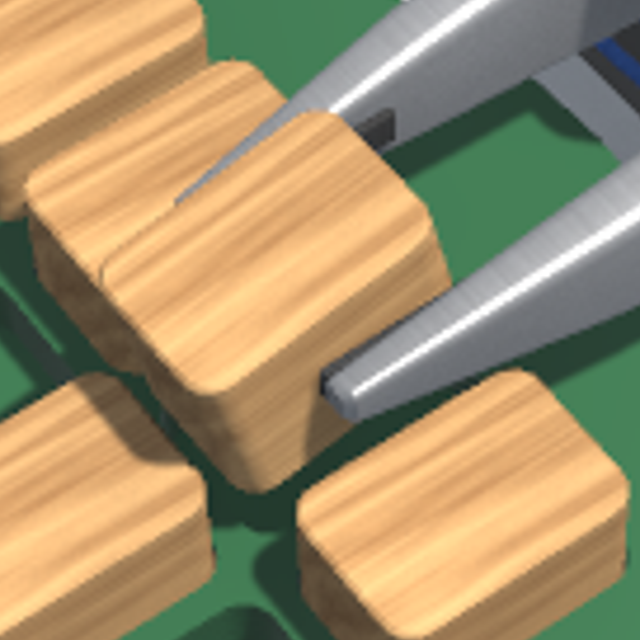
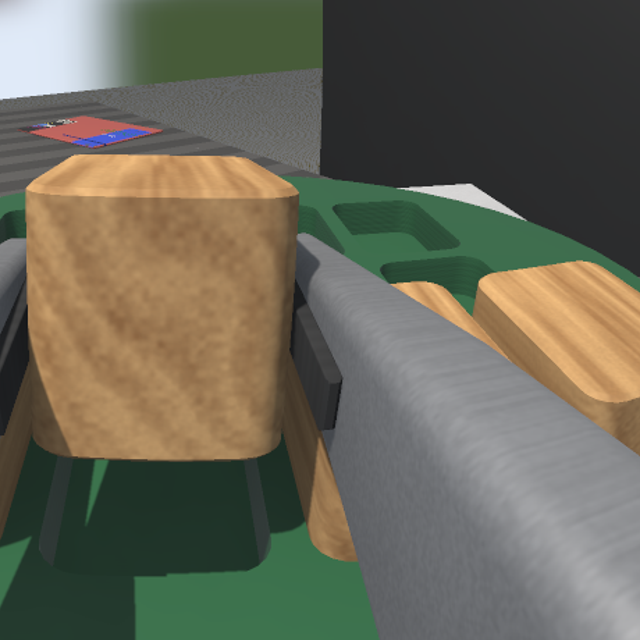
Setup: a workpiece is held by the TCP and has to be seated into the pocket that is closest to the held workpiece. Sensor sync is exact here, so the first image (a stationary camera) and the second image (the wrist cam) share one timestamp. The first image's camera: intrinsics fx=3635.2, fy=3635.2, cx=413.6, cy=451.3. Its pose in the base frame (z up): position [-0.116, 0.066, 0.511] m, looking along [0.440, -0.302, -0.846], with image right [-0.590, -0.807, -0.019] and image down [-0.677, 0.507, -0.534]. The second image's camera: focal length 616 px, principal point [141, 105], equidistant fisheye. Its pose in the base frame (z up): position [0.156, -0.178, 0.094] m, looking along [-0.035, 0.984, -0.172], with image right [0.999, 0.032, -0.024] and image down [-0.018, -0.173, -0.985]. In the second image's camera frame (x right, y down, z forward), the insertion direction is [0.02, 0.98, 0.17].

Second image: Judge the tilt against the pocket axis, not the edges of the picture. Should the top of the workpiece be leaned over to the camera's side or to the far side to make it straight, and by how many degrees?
To the camera's side, 10 degrees.
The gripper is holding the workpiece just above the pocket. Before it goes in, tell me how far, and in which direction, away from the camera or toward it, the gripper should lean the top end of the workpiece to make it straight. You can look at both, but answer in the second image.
10 degrees, toward the camera
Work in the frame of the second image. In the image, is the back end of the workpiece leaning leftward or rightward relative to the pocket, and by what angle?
Rightward, 2°
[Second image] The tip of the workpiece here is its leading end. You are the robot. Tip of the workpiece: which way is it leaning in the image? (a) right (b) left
b
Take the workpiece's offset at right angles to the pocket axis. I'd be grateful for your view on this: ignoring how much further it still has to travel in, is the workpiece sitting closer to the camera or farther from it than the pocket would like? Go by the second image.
farther
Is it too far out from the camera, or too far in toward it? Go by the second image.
Too far out from the camera, 2 mm.
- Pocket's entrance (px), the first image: [322, 404]
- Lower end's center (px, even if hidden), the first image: [307, 355]
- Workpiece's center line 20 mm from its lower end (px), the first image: [281, 291]
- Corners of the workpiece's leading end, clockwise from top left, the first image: [143, 377], [360, 214], [473, 333], [252, 501]
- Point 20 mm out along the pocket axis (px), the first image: [316, 334]
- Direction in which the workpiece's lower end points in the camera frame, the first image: [0.18, 0.46, 0.87]
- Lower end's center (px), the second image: [156, 384]
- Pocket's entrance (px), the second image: [156, 466]
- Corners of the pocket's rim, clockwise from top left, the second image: [73, 384], [242, 383], [277, 571], [32, 570]
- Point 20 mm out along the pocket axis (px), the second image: [154, 368]
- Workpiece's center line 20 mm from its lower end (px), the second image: [159, 260]
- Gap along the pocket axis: 16 mm
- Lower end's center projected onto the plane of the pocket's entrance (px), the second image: [157, 458]
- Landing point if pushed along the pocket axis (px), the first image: [311, 409]
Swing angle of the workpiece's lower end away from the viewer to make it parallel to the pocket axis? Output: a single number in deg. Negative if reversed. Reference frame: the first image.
-4
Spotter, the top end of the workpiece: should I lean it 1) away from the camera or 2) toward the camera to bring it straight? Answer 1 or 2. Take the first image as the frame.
1
